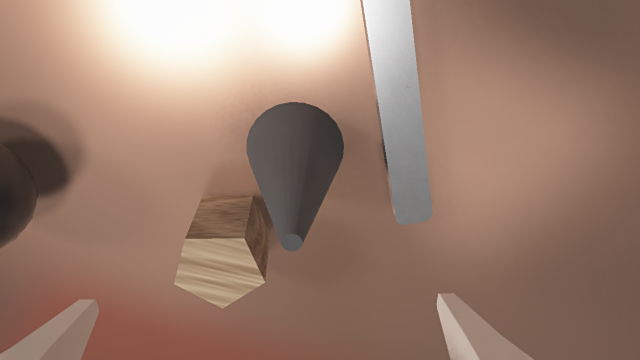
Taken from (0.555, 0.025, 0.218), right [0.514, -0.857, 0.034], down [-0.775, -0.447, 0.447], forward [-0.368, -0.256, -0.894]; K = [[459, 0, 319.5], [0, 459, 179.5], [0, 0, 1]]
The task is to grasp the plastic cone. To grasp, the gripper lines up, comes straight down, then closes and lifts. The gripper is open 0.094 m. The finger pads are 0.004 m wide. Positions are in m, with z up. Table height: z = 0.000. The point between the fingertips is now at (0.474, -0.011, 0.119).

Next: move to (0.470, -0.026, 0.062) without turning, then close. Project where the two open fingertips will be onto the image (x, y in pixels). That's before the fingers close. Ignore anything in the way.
(188, 228) and (422, 225)

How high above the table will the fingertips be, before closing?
0.062 m

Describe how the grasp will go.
A finger catches its edge, and pushes it aside.

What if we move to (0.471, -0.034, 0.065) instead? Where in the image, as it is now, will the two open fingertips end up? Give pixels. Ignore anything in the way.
(206, 236) and (441, 233)

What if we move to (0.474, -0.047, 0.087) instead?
(231, 281) and (490, 276)
